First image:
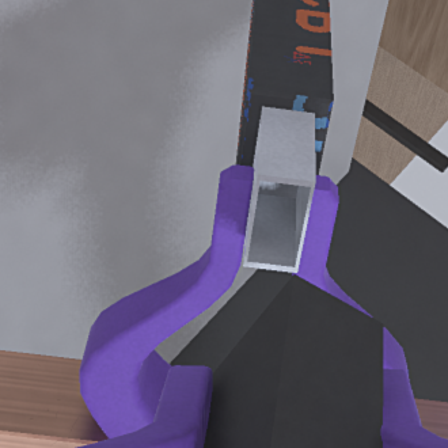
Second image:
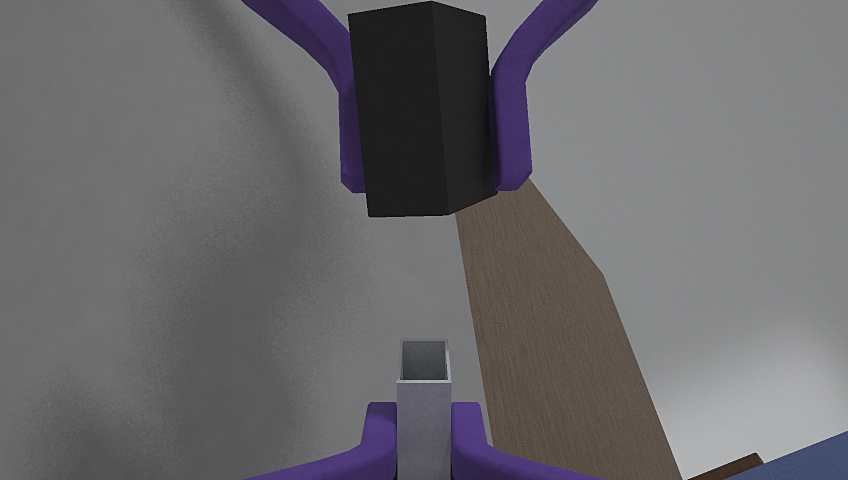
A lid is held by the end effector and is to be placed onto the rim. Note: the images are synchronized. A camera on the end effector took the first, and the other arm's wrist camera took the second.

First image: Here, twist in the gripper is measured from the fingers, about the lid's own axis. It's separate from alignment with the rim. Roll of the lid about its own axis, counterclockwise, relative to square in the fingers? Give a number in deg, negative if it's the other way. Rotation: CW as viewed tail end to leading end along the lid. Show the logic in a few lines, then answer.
Across its leading end, its midline runs from (247, 330) to (333, 377)
Square in the fingers, that would run from (240, 350) to (341, 357)
So it's rolled about 32° clockwise
Answer: -32

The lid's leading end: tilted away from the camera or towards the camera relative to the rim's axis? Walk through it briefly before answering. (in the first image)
Leading end at (290, 354)
10 mm back along its center line: (283, 407)
If it were straight, that would be at (289, 412)
The difference has a component of 4.6 px towards the camera
At about 5.14 px/mm, that's 4.6 / 5.14 = 0.9 mm
Its tail end leans asin(0.9 / 10) = 5° that way, so its leading end points away from the camera
Answer: Away

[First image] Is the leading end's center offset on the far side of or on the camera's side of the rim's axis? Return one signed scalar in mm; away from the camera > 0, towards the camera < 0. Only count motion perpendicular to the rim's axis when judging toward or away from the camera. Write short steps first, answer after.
The first image: leading end at (290, 354), rim at (278, 225)
The second image: leading end at (437, 205), rim at (424, 359)
Let g be the gap along the axis, d the offset away from the first image's camera, and s the offset to the right in the first image
s ≈ 2.4 mm
In the first image it looks 17.6 mm out along the axis: 0.64 g + 0.77 d - 0.01 s = 17.6
In the second image it looks 26.2 mm out along the axis: 0.91 g - 0.4 d + 0.05 s = 26.2
Solving: g = 28.4 mm, d = -0.7 mm
Answer: -0.7

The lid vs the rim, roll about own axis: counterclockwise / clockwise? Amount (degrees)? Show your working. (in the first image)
Across its leading end, its midline runs from (247, 330) to (333, 377)
Matched to the rim, that would run from (240, 344) to (341, 363)
So it's rolled about 23° clockwise
Answer: Clockwise, 23°

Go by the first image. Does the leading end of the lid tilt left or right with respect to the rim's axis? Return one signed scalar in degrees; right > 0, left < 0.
4

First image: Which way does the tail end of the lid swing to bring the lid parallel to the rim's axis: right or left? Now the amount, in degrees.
Right, 4°
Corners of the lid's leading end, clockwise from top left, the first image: (294, 272), (383, 322), (287, 427), (203, 383)
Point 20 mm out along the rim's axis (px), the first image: (274, 313)
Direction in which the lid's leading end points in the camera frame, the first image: [0.11, -0.48, 0.87]
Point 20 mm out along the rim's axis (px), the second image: (424, 252)
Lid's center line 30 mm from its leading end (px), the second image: (422, 26)
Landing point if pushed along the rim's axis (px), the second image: (436, 357)
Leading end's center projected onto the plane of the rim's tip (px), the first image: (293, 222)

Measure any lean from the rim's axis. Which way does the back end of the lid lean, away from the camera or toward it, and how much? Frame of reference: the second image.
Away from the camera, 5 degrees.

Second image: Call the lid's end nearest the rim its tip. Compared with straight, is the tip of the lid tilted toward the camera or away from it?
The tip is tilted 5° toward the camera.
